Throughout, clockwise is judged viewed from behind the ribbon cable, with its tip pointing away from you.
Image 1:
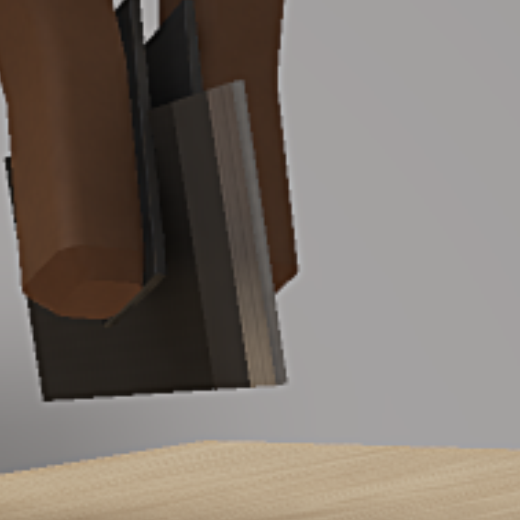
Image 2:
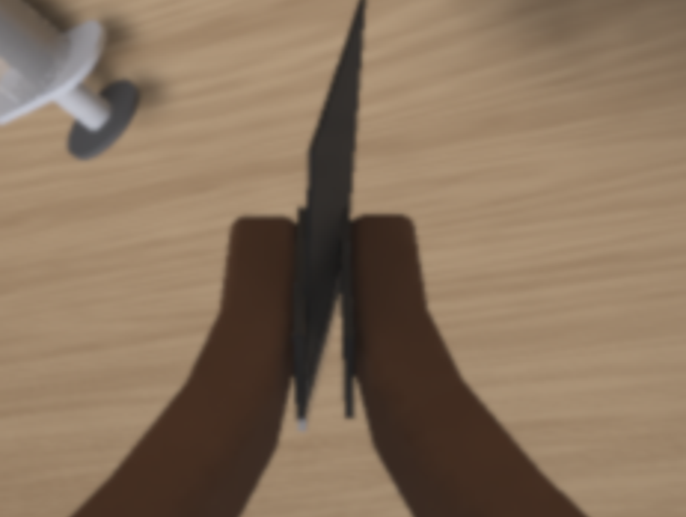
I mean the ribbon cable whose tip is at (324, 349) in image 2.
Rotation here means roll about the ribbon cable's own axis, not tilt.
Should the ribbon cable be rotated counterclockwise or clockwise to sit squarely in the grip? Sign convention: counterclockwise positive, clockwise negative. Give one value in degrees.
+14
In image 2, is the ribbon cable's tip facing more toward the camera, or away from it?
Away
